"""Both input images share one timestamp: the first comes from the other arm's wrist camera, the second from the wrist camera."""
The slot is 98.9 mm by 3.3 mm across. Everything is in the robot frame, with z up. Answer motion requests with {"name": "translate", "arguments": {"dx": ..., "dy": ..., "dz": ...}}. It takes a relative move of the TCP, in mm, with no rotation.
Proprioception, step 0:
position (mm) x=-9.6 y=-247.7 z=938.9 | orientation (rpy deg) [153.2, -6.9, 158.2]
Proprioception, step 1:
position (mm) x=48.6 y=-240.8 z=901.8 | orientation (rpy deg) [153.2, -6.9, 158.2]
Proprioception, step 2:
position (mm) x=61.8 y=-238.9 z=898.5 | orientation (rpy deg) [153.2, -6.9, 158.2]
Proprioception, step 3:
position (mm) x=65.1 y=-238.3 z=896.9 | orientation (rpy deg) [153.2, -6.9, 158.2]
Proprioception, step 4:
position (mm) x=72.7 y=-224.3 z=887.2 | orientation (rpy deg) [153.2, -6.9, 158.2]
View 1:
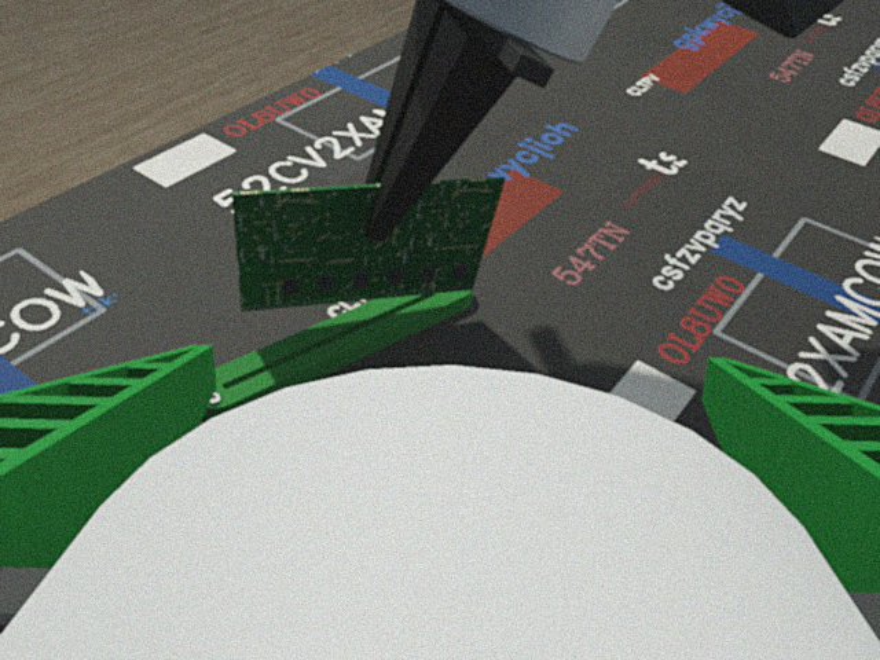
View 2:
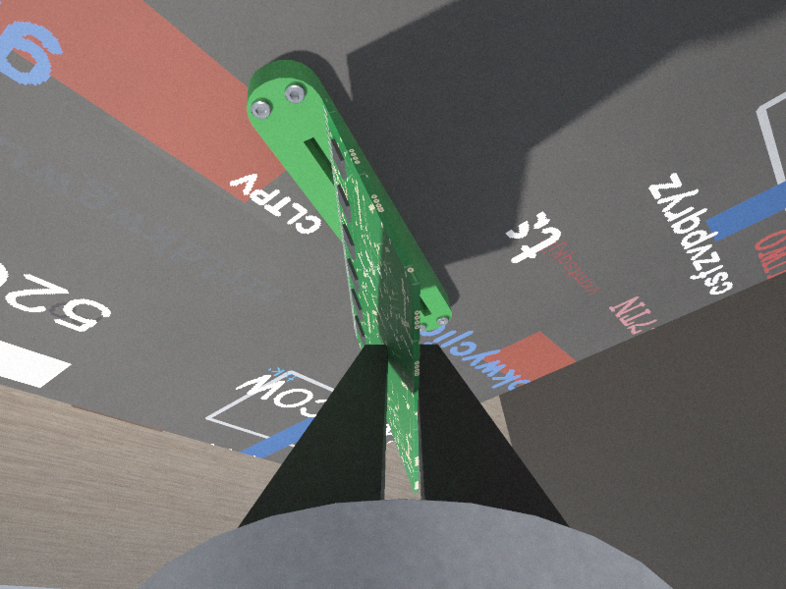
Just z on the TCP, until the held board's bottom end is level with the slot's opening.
{"name": "translate", "arguments": {"dx": 0.0, "dy": 0.0, "dz": -7.9}}
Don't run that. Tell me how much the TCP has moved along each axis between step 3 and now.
x=7.6 y=14.0 z=-9.7
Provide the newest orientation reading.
[153.2, -6.9, 158.2]
